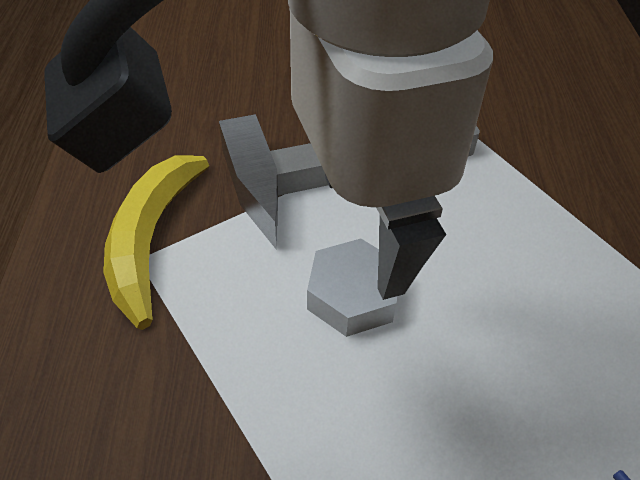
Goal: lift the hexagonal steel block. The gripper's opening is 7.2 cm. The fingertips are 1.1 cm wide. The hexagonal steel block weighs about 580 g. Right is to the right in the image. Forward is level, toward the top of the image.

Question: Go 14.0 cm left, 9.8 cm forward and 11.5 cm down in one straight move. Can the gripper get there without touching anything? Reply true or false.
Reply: false
